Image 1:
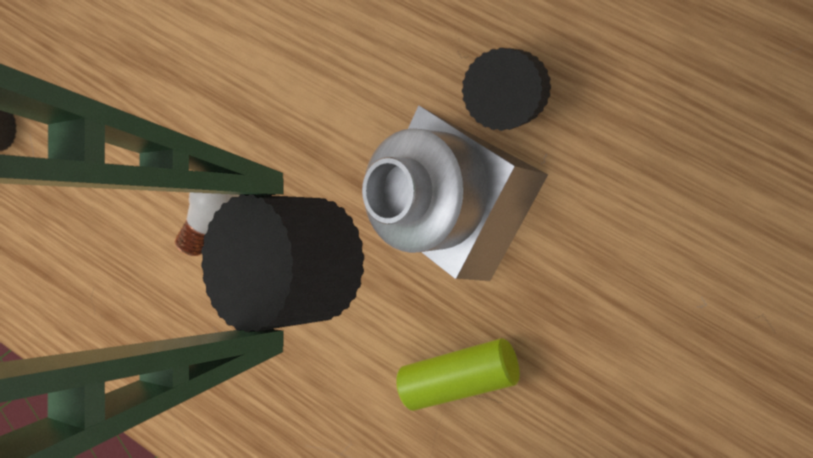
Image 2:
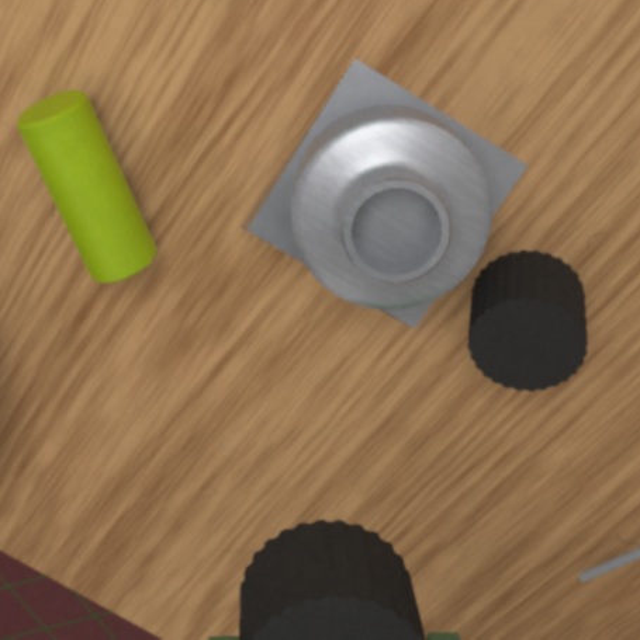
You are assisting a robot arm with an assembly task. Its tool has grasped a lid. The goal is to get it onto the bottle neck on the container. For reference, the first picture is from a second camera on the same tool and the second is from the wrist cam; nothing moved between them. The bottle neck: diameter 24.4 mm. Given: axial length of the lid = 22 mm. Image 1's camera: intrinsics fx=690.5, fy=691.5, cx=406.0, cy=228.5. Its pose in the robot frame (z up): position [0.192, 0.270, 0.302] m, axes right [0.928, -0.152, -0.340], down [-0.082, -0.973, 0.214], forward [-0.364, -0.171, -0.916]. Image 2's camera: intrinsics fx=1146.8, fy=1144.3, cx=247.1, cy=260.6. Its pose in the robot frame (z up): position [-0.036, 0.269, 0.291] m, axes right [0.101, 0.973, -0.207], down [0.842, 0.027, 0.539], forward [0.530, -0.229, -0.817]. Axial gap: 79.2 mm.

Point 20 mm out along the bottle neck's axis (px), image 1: [350, 190]
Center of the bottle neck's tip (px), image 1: [387, 190]
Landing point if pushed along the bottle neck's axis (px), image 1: [487, 240]

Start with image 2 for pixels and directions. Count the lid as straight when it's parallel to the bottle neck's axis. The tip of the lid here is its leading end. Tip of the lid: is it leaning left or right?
Left.
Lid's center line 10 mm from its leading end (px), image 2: [330, 632]
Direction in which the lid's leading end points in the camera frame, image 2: [0.00, -0.29, 0.96]
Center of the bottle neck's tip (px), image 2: [396, 231]
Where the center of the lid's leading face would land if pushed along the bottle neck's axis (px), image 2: [317, 402]
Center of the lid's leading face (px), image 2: [325, 596]
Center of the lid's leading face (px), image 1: [317, 259]

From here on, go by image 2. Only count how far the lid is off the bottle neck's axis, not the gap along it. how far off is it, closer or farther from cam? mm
farther, 38.3 mm

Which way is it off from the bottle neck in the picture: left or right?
Left

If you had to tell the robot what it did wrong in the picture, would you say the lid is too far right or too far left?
I'd say it's too far left.
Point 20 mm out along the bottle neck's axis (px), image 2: [404, 257]

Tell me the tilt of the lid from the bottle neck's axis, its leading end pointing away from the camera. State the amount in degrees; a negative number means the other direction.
-0.6
